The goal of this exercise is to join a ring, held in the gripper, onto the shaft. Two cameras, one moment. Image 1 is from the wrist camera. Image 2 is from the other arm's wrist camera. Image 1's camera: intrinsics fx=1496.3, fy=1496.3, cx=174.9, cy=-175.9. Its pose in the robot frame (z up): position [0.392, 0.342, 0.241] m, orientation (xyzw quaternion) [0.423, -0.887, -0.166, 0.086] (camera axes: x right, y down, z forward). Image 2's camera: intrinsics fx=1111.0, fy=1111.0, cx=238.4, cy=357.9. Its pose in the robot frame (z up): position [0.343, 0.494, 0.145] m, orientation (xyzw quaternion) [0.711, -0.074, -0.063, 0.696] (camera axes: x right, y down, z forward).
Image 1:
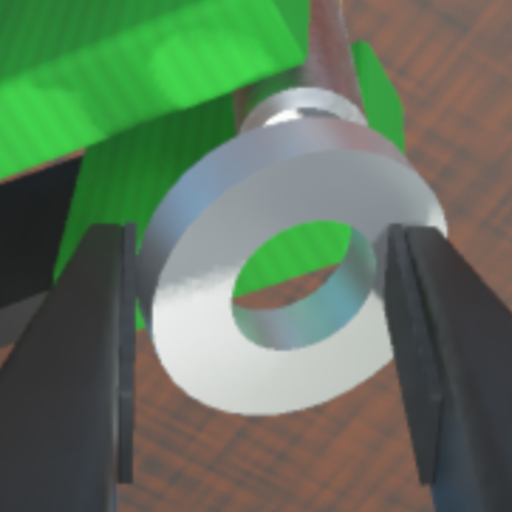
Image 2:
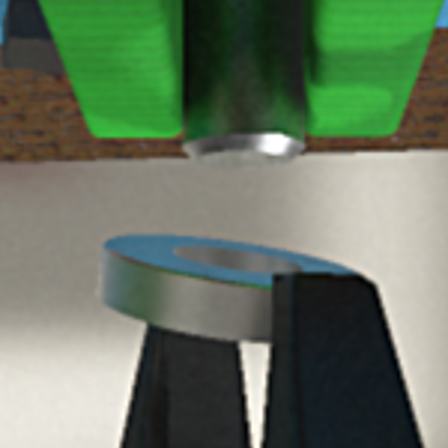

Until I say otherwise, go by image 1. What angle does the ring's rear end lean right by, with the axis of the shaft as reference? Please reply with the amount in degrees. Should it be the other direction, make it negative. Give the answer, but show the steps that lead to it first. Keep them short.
Leading end at (281, 247)
10 mm back along its center line: (326, 323)
If it were straight, that would be at (290, 325)
The difference has a component of 36.3 px right
At about 12.32 px/mm, that's 36.3 / 12.32 = 2.9 mm
Its rear end leans asin(2.9 / 10) = 17° that way, so its leading end points left
So: 17
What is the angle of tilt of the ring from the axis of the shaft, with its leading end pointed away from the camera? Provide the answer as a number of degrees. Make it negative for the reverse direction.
-4
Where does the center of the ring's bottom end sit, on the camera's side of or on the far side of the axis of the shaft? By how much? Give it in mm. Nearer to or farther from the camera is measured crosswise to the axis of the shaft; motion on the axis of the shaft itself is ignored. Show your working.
Image 1: leading end at (281, 247), shaft at (305, 153)
Image 2: leading end at (237, 259), shaft at (244, 160)
Let g be the gap along the axis, d the offset away from image 1's camera, and s the offset to the right in image 1
s ≈ -3.3 mm
In image 1 it looks 7.6 mm out along the axis: 0.56 g + 0.83 d + 0.02 s = 7.6
In image 2 it looks 9.7 mm out along the axis: 0.98 g - 0.07 d + 0.19 s = 9.7
Solving: g = 10.7 mm, d = 2.0 mm
So: far side, 2.0 mm
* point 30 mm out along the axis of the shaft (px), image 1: (342, 383)
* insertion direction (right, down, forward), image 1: [-0.01, -0.37, 0.93]
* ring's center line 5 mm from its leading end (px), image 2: (230, 308)
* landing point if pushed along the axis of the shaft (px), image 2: (236, 152)
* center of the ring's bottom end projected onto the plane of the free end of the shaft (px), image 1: (272, 176)
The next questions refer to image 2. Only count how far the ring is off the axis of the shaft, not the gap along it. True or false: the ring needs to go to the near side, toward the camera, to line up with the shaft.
False
